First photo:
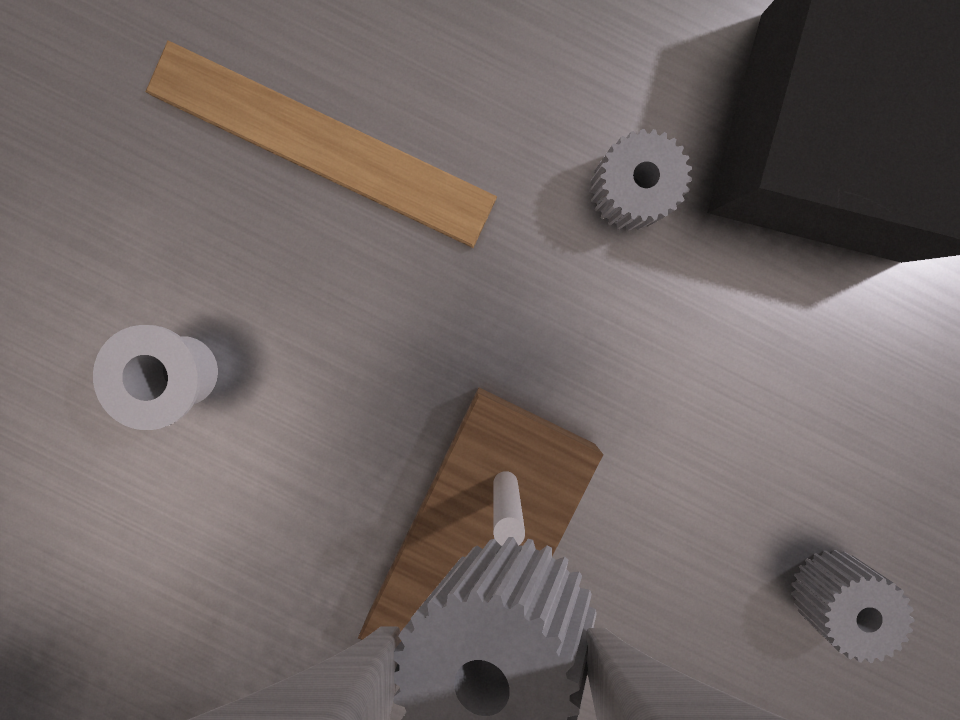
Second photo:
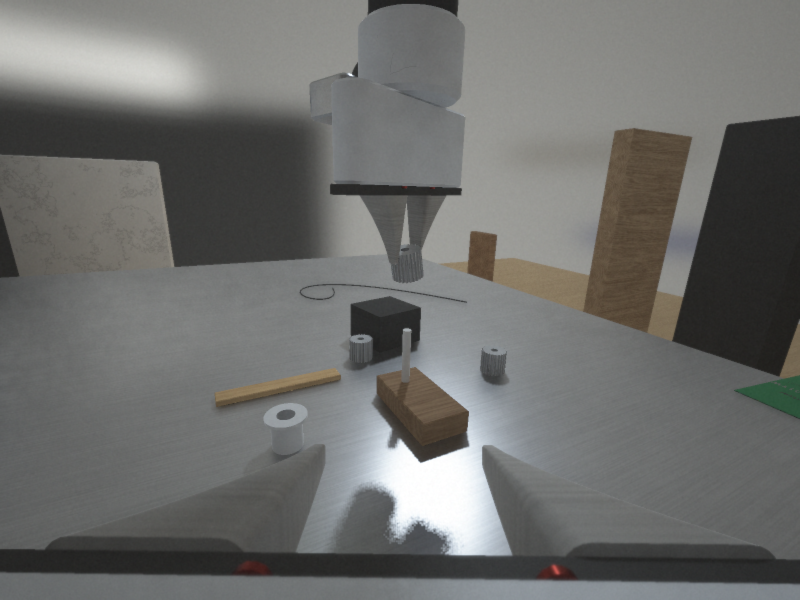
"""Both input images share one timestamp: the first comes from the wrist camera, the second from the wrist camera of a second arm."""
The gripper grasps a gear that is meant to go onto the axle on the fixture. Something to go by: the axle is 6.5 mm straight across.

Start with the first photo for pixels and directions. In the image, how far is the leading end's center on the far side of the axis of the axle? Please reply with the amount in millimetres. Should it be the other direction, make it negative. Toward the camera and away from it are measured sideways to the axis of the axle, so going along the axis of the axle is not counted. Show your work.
The first photo: leading end at (517, 614), axle at (509, 533)
The second photo: leading end at (408, 276), axle at (407, 330)
Let g be the gap along the axis, d the offset away from the first photo's camera, and s the offset to the right in the first photo
s ≈ 0.3 mm
In the first photo it looks 11.7 mm out along the axis: 0.3 g + 0.96 d = 11.7
In the second photo it looks 39.4 mm out along the axis: 0.93 g - 0.18 d + 0.31 s = 39.4
Solving: g = 42.1 mm, d = -1.0 mm
Answer: -1.0
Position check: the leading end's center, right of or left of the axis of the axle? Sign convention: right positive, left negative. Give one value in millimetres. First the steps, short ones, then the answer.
Leading end at (517, 614), axle at (509, 533)
Gap along the axis ≈ 41.9 mm
Pushed straight on, it lands at (510, 529)
Its miss has a component of 1.3 px right
Scale that way ≈ 4.86 px/mm
Offset = 1.3 / 4.86 = 0.3 mm
Answer: 0.3
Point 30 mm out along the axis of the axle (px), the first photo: (513, 588)
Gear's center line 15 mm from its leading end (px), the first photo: (493, 663)
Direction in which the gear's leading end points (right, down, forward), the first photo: [0.25, -0.06, 0.97]
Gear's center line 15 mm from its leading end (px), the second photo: (405, 257)
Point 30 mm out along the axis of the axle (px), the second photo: (408, 292)
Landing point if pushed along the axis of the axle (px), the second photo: (406, 329)
